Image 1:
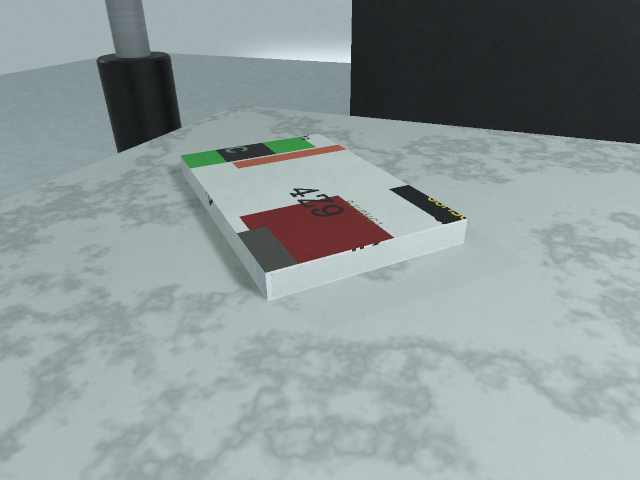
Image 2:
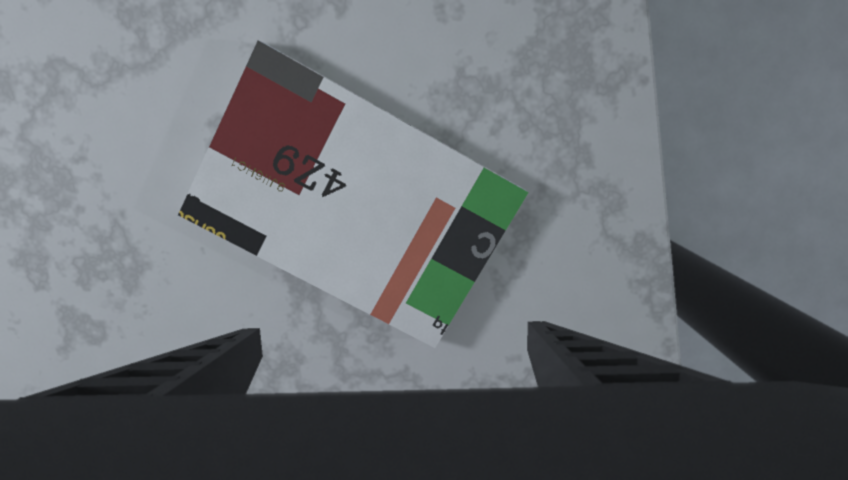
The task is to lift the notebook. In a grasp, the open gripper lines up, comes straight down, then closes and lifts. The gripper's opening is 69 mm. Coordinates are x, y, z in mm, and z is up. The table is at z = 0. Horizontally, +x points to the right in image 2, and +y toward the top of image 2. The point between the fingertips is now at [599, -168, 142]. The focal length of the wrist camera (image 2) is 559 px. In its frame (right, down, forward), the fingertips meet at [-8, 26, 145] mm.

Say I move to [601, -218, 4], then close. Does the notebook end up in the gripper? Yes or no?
No

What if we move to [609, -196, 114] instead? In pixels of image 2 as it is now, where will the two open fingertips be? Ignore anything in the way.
[324, 388] and [539, 383]

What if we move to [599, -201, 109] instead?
[296, 393] and [505, 388]
